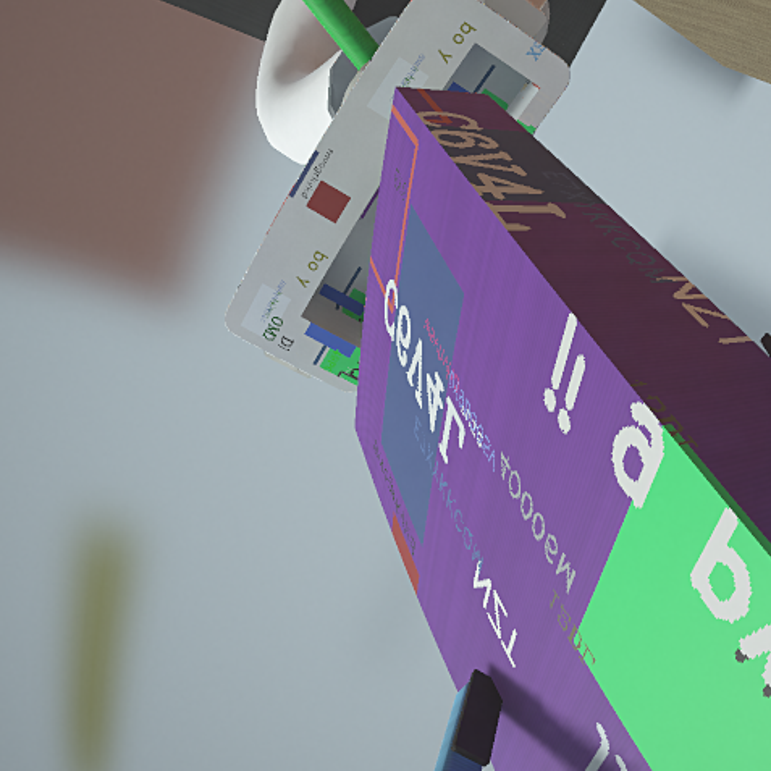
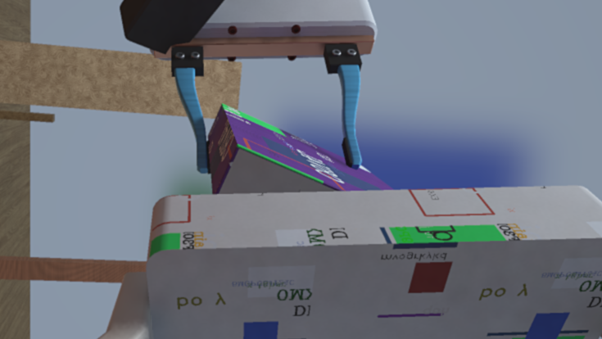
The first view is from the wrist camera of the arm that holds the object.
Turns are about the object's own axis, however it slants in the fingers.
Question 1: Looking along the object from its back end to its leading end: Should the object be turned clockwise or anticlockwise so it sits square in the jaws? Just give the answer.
Clockwise
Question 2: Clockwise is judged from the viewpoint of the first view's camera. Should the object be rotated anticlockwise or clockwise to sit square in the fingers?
Clockwise
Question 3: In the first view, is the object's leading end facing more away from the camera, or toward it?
Away
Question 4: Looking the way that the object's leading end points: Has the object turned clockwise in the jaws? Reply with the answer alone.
No
